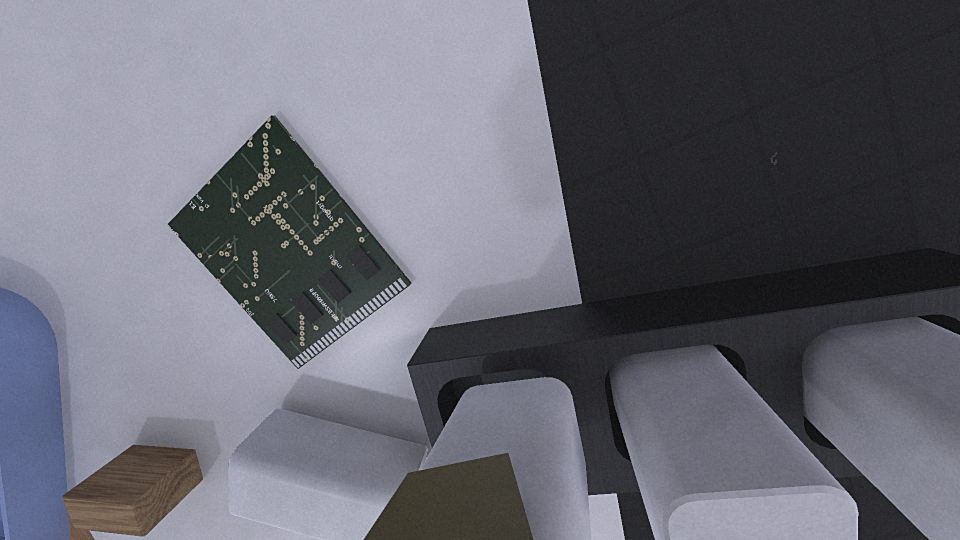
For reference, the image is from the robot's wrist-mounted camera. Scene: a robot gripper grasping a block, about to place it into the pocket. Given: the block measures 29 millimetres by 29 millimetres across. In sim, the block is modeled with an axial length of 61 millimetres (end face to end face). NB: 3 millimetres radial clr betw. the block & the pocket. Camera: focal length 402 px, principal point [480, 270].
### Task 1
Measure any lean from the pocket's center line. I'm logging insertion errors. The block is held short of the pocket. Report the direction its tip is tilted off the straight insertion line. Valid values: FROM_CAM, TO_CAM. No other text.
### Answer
FROM_CAM

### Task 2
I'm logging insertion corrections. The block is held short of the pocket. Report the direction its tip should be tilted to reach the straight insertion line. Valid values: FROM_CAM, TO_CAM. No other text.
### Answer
TO_CAM

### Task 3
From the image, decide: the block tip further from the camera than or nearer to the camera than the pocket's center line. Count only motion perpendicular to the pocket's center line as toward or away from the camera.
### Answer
nearer

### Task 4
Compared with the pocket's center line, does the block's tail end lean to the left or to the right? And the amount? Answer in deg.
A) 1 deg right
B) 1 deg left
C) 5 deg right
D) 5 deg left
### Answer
D

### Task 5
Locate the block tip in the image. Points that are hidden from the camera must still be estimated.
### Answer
[521, 433]

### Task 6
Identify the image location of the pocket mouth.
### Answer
[502, 426]

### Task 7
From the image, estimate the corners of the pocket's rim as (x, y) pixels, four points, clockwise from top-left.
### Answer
[430, 381], [552, 365], [573, 471], [459, 480]

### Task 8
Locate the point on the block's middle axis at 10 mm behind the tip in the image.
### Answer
[517, 456]

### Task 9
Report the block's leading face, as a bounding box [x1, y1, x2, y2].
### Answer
[459, 376, 586, 486]

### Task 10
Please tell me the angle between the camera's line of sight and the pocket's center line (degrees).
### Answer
38

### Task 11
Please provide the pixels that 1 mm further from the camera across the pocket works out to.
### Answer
2.9

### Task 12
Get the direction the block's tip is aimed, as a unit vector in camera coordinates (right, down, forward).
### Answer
[0.21, -0.14, 0.97]

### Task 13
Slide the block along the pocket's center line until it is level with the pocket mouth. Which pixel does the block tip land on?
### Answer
[523, 408]
